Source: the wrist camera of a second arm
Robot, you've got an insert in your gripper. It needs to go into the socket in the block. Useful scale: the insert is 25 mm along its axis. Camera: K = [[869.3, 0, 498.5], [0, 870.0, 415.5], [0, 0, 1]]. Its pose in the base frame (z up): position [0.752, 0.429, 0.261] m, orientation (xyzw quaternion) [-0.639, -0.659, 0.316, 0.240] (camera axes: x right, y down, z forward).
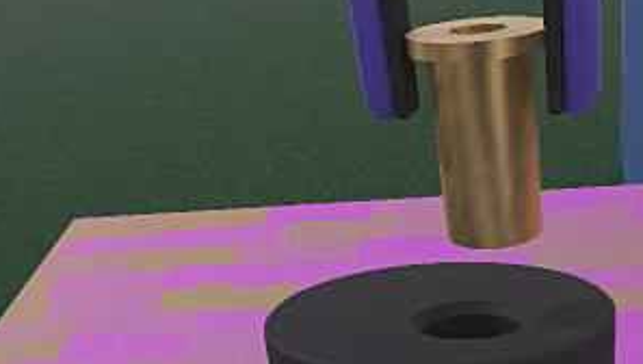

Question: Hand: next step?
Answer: Tilt the insert's back end 3 degrees to the right and 8 degrees away from the viewer, pivoting on its tip. Move the insert 4 mm to the left and 5 mm toward the viewer. Then guide it straight in.

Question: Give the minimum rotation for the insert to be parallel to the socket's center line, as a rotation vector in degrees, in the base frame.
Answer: [-2, -8, 0]

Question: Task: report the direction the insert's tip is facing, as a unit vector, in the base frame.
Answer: [0.19, 0.01, -0.98]

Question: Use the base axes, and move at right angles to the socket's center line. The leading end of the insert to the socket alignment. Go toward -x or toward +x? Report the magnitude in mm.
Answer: 5 mm +x
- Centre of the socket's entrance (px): (471, 319)
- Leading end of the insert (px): (494, 231)
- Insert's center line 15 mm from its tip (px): (485, 114)
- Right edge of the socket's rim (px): (520, 317)
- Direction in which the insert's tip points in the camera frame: [0.08, 0.84, 0.53]
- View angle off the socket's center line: 72 degrees
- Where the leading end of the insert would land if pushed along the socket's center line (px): (497, 307)
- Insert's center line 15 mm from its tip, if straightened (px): (490, 111)
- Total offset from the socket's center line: 6 mm
